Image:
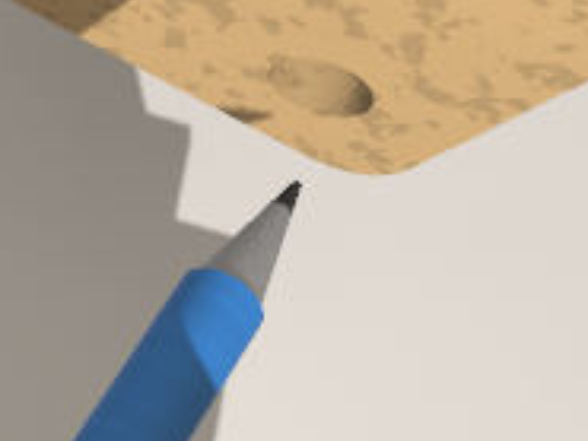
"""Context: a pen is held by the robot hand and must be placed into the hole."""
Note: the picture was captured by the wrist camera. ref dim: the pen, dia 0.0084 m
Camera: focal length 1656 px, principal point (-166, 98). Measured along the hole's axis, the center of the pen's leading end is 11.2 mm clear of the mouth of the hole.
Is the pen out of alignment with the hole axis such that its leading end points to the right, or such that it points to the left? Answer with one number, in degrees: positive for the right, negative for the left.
10.6

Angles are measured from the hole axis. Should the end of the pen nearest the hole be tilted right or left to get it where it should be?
left

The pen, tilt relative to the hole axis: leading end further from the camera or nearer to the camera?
further
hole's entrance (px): (320, 88)
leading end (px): (297, 183)
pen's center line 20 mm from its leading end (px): (208, 321)
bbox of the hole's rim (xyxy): [268, 57, 373, 117]
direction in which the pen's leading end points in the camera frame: [0.57, -0.62, 0.54]
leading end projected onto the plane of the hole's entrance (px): (328, 90)
